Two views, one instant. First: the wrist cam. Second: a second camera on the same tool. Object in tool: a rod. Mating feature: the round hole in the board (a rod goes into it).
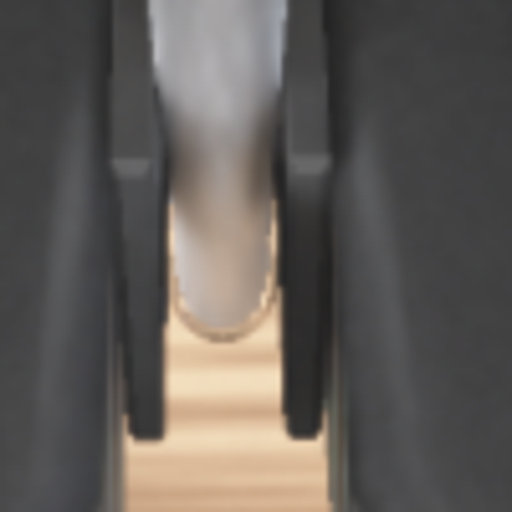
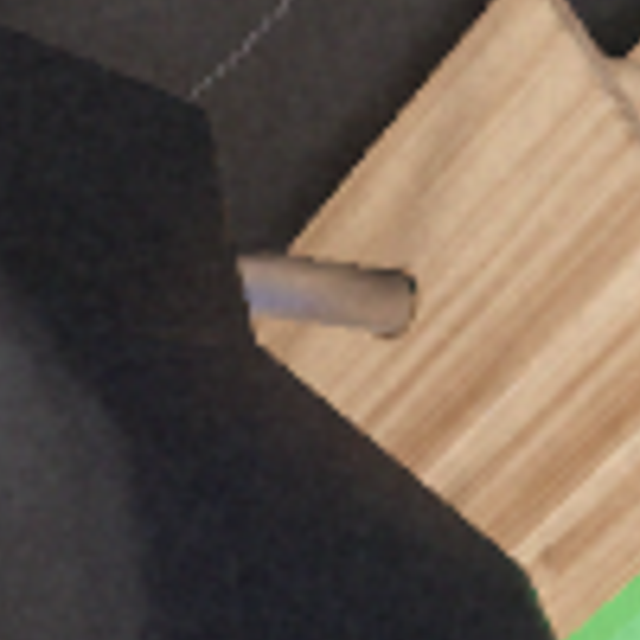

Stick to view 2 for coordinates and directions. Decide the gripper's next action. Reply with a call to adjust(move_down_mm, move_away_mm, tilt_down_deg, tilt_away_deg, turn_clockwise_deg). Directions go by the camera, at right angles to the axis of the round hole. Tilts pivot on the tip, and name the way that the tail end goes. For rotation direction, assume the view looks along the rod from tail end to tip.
adjust(0.0, 0.0, 0, 0, 0)
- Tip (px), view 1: (222, 276)
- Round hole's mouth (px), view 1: (222, 277)
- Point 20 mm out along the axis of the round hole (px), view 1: (221, 200)
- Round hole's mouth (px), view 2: (390, 301)
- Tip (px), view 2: (389, 301)
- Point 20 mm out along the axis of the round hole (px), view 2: (180, 272)
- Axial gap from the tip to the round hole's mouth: 0.1 mm
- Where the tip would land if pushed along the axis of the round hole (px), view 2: (390, 301)
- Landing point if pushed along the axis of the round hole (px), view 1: (222, 277)
